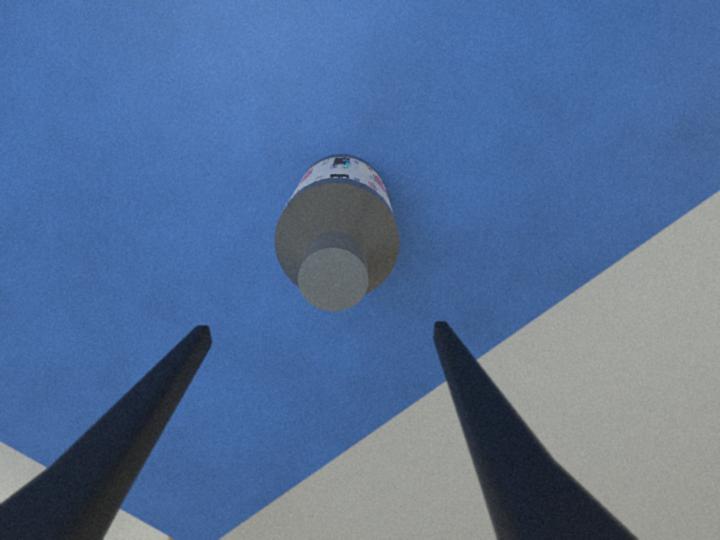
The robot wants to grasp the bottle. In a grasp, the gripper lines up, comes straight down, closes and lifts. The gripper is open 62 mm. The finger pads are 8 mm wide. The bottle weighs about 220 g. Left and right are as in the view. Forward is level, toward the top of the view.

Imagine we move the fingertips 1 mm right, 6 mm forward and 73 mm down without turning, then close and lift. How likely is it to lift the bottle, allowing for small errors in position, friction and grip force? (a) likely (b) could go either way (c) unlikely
c

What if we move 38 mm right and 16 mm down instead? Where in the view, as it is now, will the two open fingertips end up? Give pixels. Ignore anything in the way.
(348, 305) and (544, 302)

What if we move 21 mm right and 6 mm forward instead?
(286, 315) and (513, 311)
